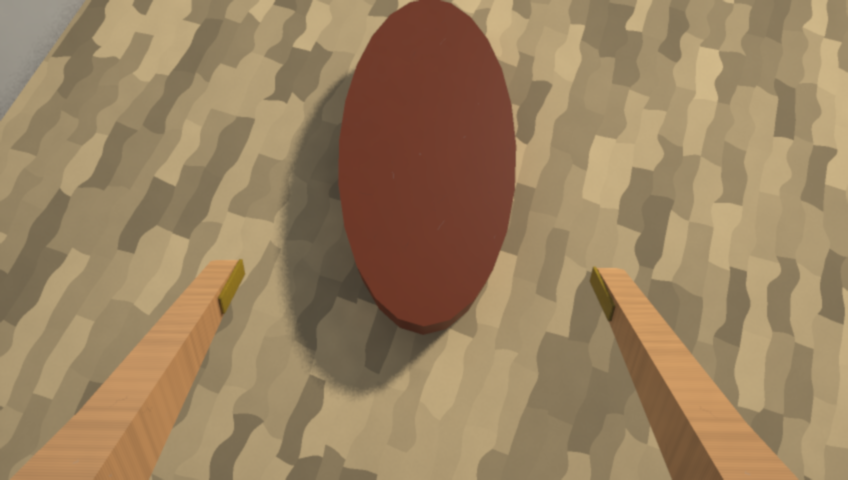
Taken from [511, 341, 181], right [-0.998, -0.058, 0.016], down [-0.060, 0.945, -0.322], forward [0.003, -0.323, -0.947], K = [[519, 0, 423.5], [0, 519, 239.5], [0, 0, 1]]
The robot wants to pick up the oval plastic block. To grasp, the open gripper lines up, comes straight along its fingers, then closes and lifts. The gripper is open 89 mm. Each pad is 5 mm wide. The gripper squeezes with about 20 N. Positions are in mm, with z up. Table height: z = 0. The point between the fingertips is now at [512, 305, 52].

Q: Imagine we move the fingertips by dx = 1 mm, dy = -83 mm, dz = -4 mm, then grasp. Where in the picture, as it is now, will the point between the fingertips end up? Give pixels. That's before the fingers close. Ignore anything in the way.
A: [430, 19]

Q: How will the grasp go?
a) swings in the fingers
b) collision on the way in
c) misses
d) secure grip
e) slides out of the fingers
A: c

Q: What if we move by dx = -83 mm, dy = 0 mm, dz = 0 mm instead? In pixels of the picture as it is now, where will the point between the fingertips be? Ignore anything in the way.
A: [742, 289]
